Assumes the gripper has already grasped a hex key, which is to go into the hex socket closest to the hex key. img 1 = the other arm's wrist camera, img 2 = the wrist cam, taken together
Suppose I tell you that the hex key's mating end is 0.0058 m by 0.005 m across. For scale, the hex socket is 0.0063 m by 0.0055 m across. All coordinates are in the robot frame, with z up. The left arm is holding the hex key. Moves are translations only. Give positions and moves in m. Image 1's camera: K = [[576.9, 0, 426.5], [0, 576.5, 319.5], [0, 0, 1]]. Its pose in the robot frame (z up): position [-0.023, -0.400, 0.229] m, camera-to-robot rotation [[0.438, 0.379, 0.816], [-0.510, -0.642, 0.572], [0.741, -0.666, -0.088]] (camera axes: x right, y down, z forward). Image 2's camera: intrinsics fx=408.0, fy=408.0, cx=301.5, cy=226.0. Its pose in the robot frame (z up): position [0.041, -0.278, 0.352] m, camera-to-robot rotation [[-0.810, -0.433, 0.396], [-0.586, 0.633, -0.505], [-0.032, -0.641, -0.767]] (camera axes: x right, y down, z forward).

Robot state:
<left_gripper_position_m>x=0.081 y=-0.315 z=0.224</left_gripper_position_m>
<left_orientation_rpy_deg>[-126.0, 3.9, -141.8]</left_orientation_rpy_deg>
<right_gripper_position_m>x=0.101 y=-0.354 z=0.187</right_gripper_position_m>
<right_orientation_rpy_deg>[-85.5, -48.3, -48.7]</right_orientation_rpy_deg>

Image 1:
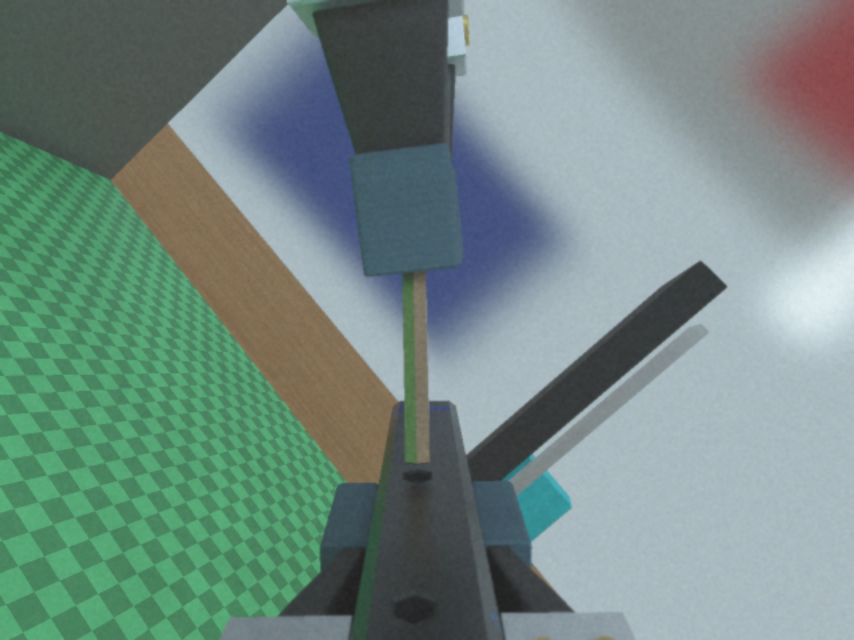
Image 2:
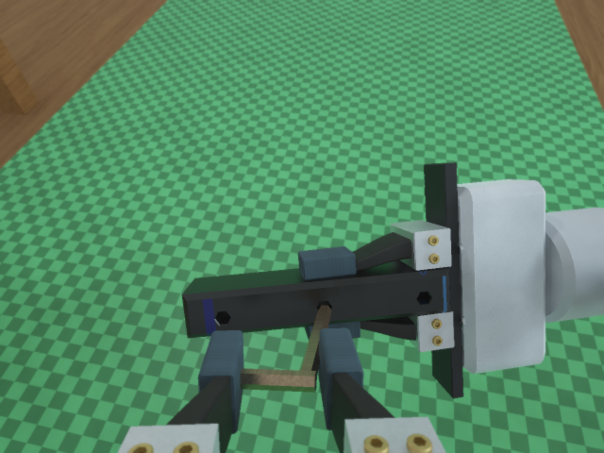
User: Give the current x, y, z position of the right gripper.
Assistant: x=0.101 y=-0.354 z=0.187
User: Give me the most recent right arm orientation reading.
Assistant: [-85.5, -48.3, -48.7]
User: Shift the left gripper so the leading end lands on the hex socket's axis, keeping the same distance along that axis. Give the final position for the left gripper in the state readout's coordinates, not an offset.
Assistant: x=0.081 y=-0.315 z=0.224
